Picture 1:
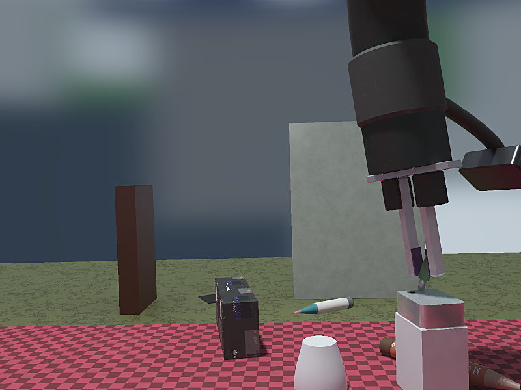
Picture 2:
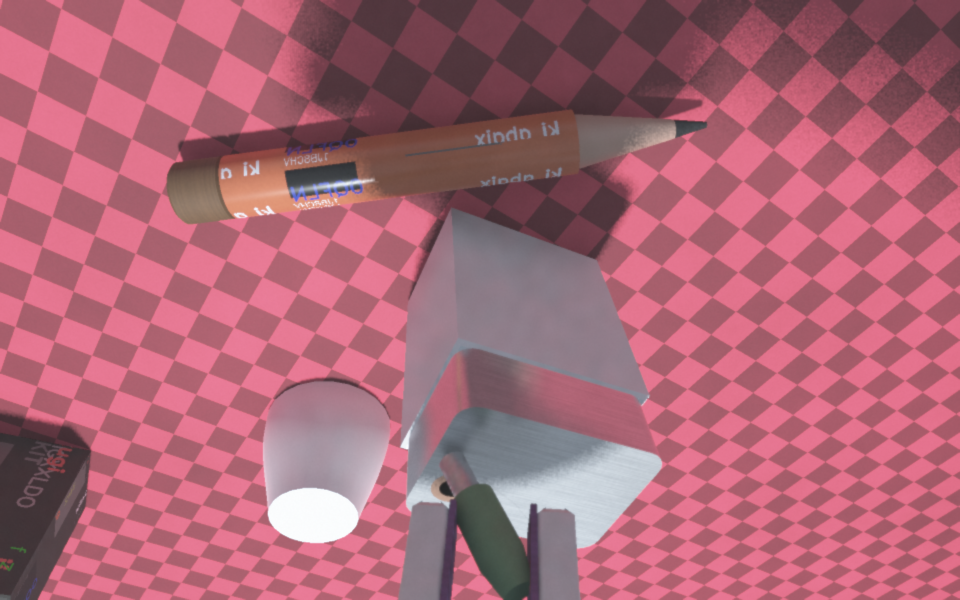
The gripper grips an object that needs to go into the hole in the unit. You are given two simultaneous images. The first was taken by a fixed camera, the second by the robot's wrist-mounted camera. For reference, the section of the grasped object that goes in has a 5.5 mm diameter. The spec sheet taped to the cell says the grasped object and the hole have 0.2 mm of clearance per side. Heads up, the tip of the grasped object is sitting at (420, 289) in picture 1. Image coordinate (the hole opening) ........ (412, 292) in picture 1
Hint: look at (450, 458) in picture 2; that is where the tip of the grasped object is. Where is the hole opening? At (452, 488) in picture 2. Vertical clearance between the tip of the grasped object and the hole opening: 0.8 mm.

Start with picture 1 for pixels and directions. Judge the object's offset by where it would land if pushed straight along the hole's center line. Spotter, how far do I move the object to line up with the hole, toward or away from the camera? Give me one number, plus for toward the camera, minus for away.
+8.2 mm
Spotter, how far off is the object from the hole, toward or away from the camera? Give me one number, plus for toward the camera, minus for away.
-8.2 mm
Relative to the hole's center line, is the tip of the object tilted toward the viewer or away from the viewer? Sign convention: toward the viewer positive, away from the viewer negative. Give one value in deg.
-15.3
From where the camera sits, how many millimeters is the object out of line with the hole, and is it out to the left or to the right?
7.0 mm, to the right
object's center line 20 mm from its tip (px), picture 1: (426, 269)
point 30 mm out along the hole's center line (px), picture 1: (411, 256)
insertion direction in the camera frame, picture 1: [0.03, 1.00, 0.03]
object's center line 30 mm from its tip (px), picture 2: (515, 585)
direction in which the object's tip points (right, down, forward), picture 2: [-0.41, -0.56, 0.72]
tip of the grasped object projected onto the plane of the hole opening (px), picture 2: (450, 455)
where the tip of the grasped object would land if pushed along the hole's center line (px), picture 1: (420, 290)
